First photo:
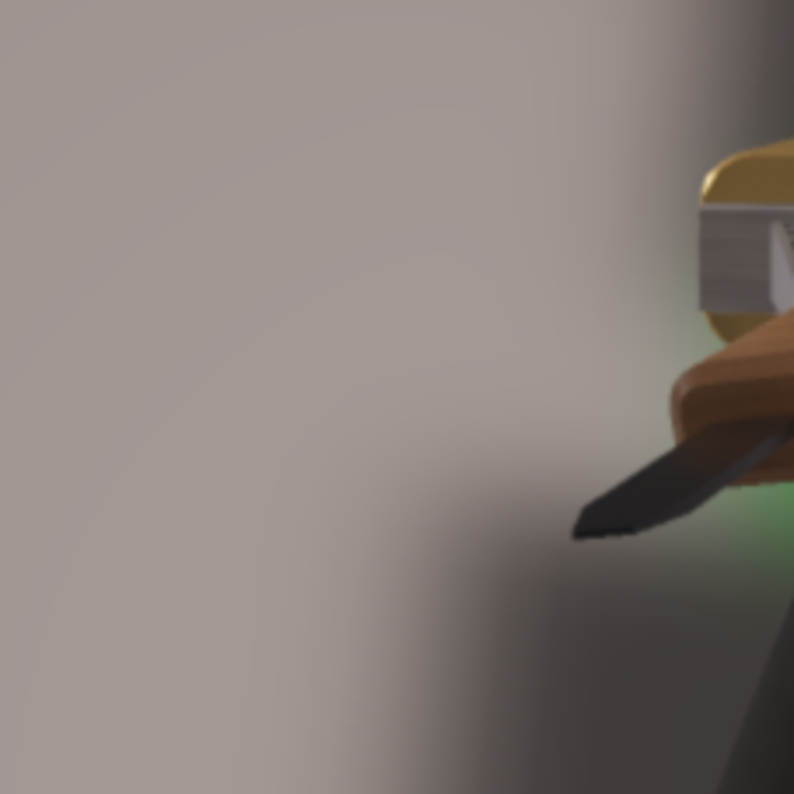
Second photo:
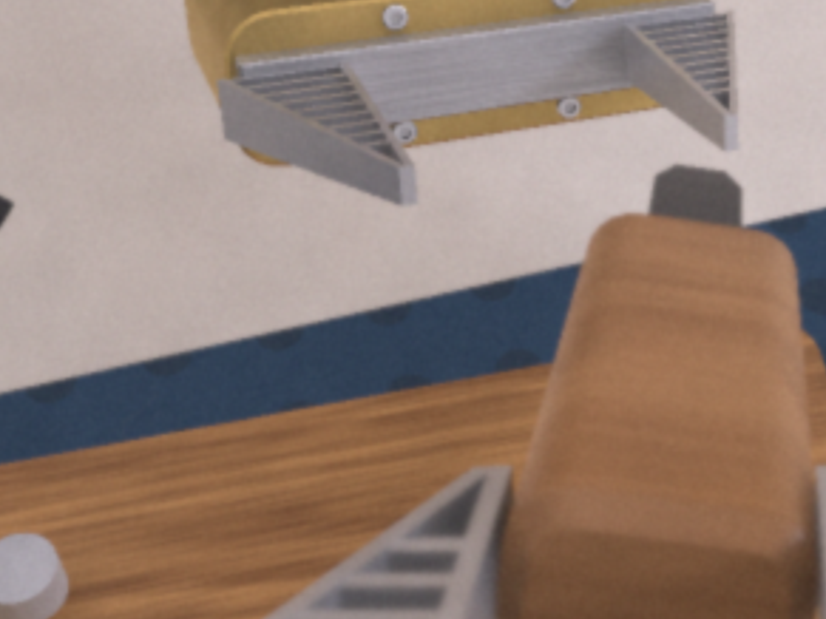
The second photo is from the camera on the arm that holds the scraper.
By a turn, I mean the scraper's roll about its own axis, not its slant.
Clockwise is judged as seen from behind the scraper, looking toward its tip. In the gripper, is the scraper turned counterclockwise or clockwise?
clockwise
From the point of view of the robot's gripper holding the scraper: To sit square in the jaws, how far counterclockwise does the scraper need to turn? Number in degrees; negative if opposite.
9
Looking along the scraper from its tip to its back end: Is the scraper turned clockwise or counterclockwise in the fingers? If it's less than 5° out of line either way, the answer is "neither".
counterclockwise
